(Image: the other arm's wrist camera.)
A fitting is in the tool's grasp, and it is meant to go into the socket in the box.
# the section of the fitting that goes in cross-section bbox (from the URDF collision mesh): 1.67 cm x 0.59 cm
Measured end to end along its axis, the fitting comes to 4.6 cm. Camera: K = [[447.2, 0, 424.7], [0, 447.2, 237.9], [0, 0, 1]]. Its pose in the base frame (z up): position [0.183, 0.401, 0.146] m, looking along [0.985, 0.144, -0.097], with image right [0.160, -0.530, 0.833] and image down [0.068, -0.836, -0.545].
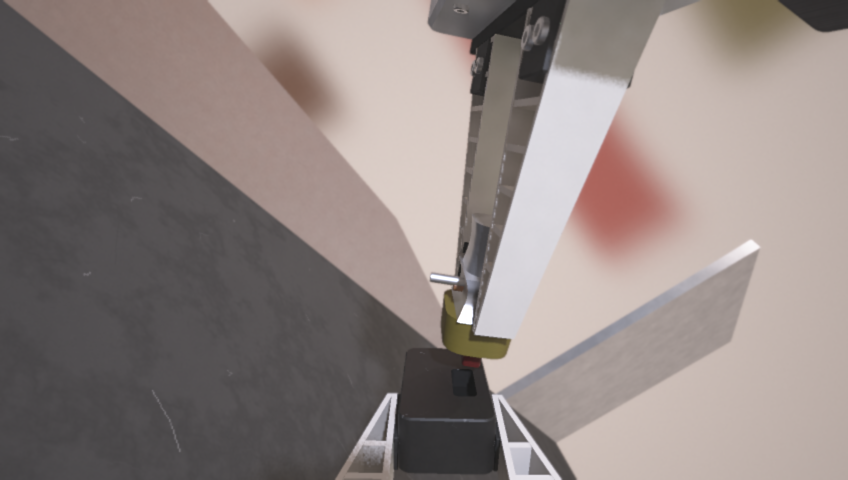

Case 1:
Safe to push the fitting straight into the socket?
No. Swing the fitting's rear end 9° to the left and 3° further from the camera, pivoting on its tip. Move the fitting 1 mm to the left and 11 mm nearer to the camera. Then slide it straight in.
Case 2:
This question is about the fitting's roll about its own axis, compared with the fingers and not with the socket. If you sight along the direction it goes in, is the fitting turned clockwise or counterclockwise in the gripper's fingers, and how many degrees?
Clockwise, 5 degrees
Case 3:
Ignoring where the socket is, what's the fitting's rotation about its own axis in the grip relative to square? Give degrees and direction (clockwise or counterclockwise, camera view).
5° clockwise
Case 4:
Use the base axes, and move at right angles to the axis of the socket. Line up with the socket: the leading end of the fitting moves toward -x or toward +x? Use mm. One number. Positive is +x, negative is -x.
-11
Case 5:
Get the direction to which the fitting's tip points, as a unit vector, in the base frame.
[0.27, -0.68, -0.69]
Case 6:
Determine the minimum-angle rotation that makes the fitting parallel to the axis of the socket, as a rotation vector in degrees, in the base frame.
[-9, 0, -3]
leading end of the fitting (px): (468,354)
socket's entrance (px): (463,381)
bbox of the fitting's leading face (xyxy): [458, 342, 479, 368]
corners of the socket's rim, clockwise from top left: (450,368), (472,369), (477,396), (453,396)
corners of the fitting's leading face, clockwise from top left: (458,342), (473,344), (479,368), (462,365)
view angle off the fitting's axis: 63°
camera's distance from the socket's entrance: 14.7 cm
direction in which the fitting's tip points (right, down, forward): [-0.17, 0.96, 0.24]
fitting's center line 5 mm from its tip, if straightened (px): (468,340)
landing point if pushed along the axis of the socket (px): (467,365)
